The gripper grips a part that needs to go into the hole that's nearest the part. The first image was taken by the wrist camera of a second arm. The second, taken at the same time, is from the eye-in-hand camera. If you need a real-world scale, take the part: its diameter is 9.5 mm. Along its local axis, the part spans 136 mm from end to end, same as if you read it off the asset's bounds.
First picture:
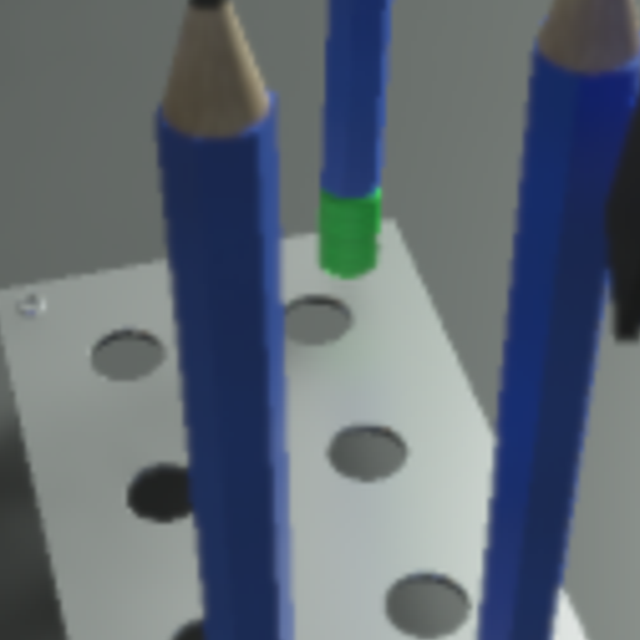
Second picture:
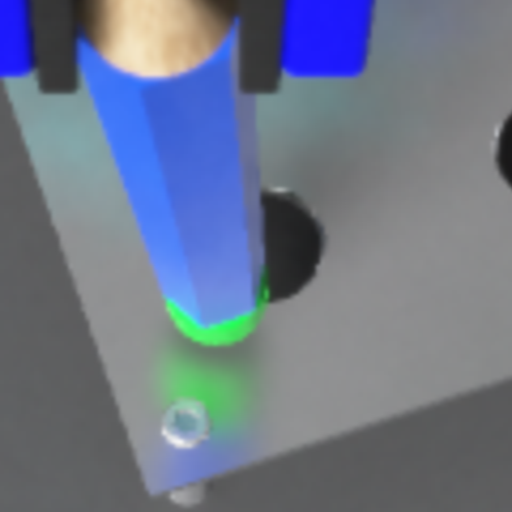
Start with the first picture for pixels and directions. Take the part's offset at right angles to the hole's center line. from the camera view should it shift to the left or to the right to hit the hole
to the left
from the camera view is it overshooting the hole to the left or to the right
to the right
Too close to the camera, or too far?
Too far.
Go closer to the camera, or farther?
Closer.
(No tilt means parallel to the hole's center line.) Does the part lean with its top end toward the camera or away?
away
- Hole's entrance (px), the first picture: (315, 319)
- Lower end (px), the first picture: (346, 267)
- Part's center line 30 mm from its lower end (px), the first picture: (356, 79)
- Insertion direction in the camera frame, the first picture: [0.03, 0.62, 0.78]
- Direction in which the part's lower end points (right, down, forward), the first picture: [-0.02, 0.77, 0.63]
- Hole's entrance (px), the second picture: (264, 244)
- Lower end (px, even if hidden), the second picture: (217, 295)
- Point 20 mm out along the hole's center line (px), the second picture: (268, 165)
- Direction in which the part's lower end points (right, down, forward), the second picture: [0.05, 0.02, 1.00]
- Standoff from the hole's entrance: 4.7 mm
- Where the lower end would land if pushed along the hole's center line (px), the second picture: (217, 311)
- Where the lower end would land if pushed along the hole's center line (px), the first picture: (346, 291)
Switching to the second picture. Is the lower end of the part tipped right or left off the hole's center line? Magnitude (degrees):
Right, 1 degree
